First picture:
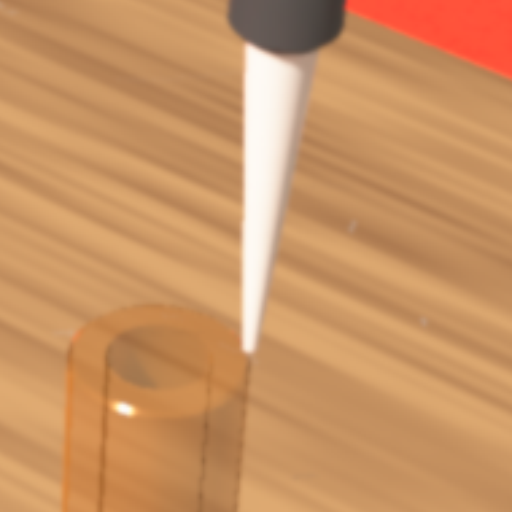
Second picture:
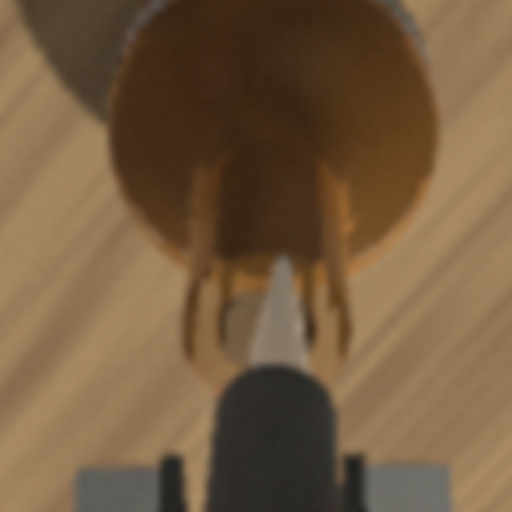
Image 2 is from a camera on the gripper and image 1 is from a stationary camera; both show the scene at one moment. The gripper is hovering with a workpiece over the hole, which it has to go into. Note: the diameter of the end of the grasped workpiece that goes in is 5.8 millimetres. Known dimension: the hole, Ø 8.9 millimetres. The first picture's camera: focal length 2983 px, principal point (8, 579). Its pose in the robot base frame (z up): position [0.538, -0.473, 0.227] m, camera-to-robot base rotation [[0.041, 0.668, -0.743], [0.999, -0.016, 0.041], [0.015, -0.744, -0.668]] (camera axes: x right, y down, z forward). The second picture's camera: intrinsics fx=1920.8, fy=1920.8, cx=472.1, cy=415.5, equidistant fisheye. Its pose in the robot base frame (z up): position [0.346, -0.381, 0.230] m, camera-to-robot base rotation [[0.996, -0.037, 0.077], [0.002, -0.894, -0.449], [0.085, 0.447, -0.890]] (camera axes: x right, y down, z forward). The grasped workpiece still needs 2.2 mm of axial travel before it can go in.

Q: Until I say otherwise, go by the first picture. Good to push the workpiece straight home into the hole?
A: Not yet. Shift the workpiece 7 mm left. Then slide it straight in.
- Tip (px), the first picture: (250, 347)
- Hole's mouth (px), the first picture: (158, 356)
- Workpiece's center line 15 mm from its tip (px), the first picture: (266, 195)
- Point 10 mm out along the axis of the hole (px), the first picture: (165, 258)
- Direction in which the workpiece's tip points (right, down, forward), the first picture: [-0.03, 0.75, 0.66]
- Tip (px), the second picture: (282, 264)
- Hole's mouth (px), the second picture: (266, 332)
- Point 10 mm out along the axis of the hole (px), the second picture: (265, 381)
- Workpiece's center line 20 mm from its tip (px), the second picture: (278, 358)
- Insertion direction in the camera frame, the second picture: [-0.09, -0.45, 0.89]
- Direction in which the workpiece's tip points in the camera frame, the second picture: [-0.07, -0.43, 0.90]
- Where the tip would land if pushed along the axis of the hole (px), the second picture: (283, 254)
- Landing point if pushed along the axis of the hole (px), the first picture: (248, 368)
